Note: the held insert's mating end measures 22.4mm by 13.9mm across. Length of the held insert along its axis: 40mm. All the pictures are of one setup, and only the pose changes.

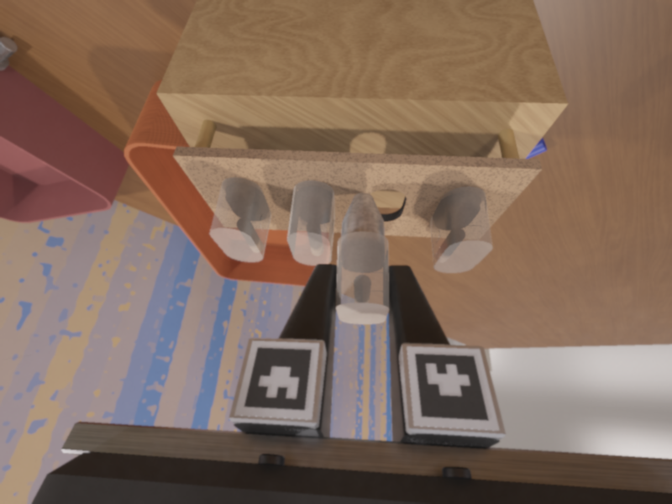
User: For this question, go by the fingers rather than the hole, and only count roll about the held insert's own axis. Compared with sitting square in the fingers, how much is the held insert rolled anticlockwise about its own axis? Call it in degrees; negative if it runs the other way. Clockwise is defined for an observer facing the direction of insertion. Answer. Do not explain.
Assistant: 0
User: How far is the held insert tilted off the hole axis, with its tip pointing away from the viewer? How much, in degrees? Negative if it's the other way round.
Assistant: -1
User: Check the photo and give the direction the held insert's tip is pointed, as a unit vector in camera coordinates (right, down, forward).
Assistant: [0.04, -0.92, 0.40]

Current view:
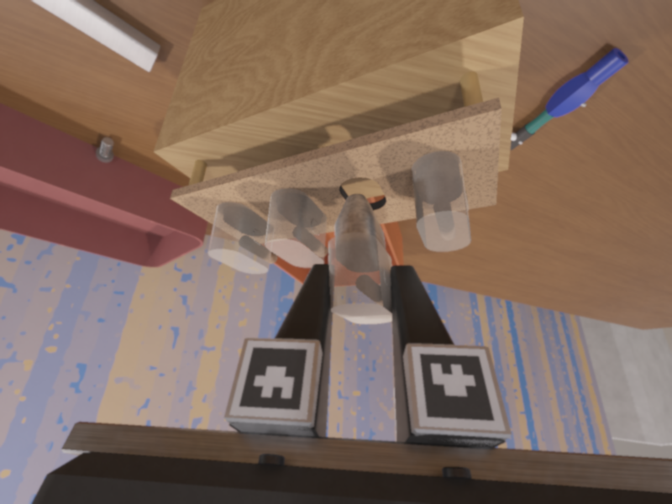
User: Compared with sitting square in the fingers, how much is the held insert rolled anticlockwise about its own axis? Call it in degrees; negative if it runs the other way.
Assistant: 20
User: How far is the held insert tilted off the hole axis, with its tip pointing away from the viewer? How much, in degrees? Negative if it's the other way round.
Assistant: 1
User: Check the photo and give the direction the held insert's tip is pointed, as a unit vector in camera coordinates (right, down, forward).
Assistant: [-0.02, -0.91, 0.41]

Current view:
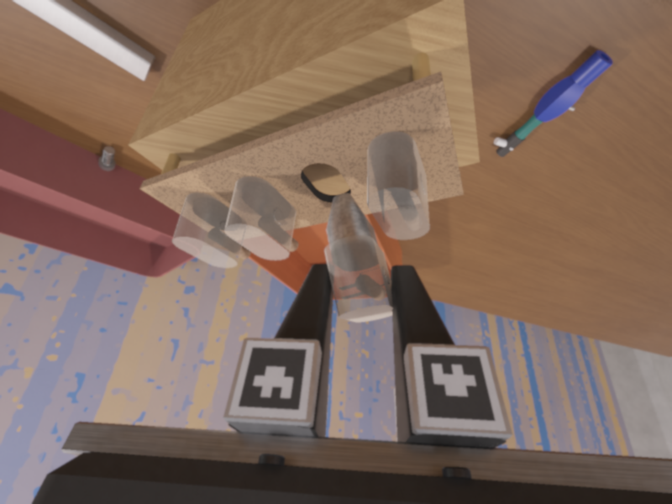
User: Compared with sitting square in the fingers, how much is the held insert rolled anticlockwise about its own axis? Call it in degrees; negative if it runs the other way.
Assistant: 16
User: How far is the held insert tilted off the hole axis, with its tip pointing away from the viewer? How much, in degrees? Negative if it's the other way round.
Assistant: -5
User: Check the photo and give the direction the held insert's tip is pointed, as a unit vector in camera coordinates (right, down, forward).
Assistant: [-0.19, -0.92, 0.35]

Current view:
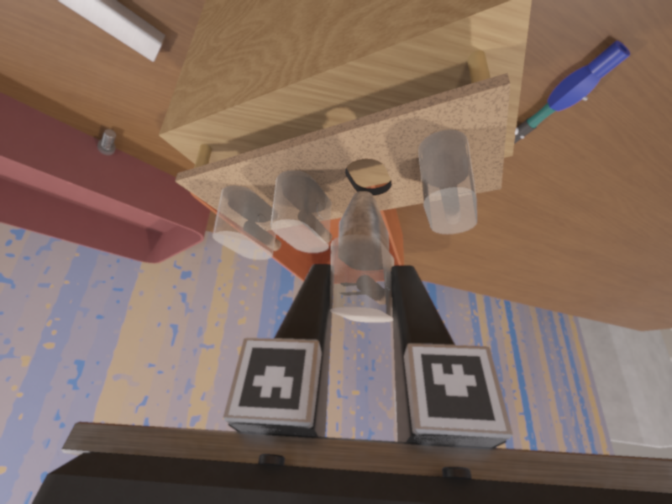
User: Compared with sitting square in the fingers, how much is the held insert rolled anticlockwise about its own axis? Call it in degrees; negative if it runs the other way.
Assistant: 19
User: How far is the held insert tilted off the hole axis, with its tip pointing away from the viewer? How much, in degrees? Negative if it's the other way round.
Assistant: -3
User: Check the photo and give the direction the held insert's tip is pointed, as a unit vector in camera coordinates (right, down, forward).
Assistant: [0.04, -0.94, 0.35]

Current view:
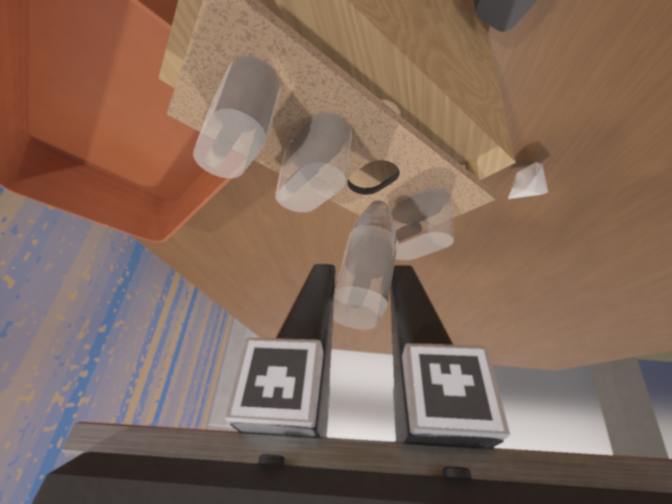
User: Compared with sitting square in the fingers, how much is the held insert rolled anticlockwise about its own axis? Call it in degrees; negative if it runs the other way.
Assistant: -9
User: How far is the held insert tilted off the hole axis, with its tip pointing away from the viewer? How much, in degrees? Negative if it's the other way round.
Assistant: 8
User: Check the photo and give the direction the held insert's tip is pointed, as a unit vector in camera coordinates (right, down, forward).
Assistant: [0.24, -0.80, 0.55]

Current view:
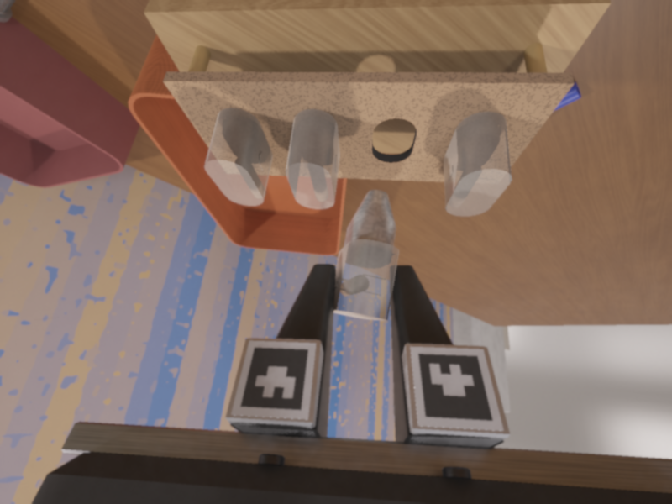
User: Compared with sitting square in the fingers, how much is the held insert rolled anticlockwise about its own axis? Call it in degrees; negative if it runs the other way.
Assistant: -15
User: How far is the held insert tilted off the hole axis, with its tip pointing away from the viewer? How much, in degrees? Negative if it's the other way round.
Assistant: -6
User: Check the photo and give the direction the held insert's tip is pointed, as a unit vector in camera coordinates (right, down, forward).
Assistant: [0.19, -0.96, 0.23]

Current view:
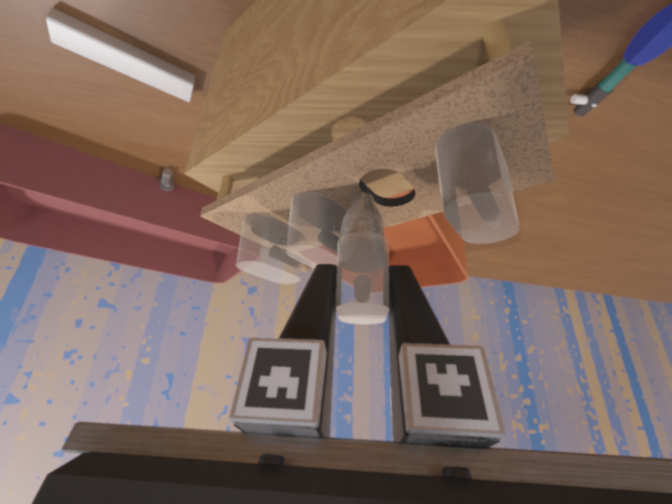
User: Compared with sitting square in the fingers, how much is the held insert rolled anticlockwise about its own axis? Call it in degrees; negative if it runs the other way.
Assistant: 0
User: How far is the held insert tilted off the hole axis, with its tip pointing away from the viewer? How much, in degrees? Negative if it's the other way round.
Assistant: 0
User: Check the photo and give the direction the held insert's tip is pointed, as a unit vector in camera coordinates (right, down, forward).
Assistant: [0.04, -0.92, 0.40]

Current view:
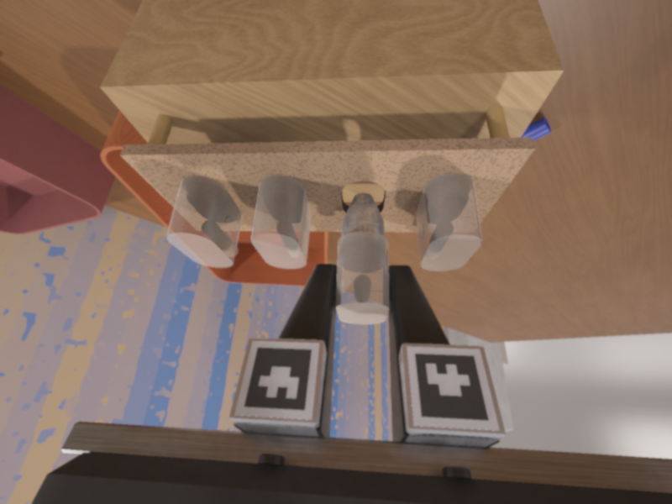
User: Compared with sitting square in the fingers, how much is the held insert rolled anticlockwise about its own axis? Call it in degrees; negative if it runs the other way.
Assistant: 0
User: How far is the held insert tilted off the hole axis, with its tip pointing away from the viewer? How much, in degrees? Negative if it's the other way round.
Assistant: 0
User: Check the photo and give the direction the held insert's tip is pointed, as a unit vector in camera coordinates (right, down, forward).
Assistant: [0.04, -0.92, 0.40]
